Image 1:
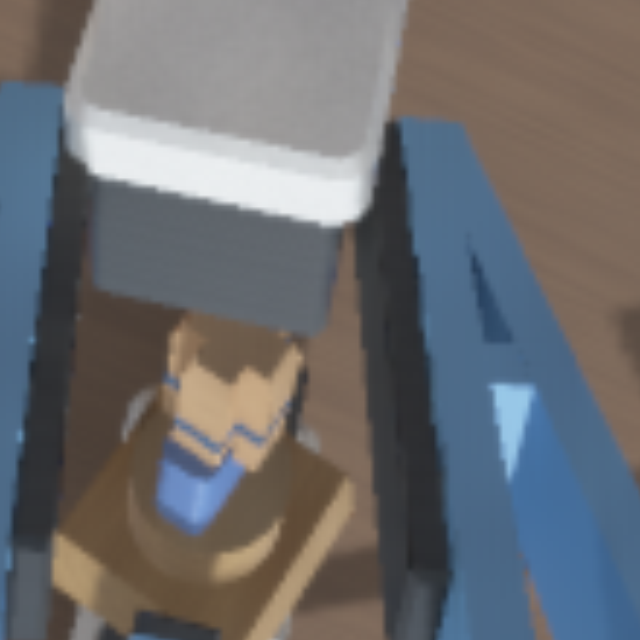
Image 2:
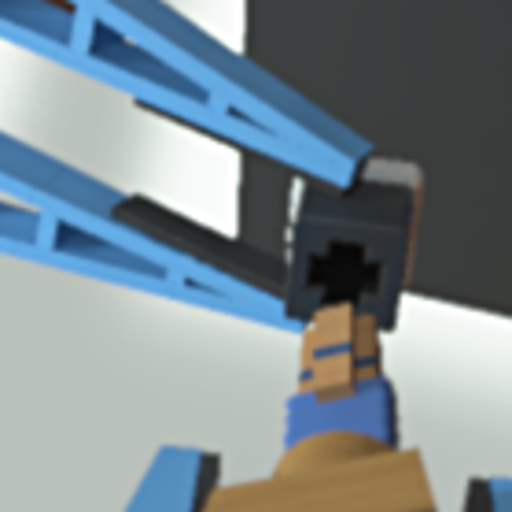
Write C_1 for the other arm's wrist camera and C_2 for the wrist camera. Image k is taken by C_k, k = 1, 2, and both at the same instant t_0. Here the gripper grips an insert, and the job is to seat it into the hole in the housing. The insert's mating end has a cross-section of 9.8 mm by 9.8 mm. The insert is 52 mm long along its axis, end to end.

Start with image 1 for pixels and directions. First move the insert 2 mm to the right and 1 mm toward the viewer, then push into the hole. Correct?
Not yet. That move goes the wrong way. Tilt the insert's rear end 2° to the right and 5° toward the viewer, pivoting on its leading end. Twist it 21° clockwise, as seen from its rear end. Shift the insert 2 mm to the left and 1 mm toward the viewer. Then guide it straight in.
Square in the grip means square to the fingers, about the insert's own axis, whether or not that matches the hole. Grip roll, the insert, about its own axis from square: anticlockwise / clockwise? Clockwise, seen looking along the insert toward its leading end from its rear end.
Anticlockwise
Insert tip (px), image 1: (239, 335)
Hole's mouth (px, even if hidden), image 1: (229, 212)
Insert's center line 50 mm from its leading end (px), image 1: (199, 532)
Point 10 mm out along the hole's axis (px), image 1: (224, 280)
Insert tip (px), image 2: (342, 333)
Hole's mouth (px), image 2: (345, 276)
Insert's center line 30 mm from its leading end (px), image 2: (341, 476)
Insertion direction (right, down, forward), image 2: [0.12, -0.44, 0.89]
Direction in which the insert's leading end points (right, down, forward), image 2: [0.05, -0.49, 0.87]
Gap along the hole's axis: 20 mm
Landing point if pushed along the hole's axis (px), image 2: (352, 268)
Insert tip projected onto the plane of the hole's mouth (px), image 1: (251, 206)
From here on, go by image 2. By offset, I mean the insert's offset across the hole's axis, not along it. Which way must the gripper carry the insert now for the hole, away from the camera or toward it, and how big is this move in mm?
Away from the camera, 2 mm.
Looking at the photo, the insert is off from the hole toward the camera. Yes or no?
Yes
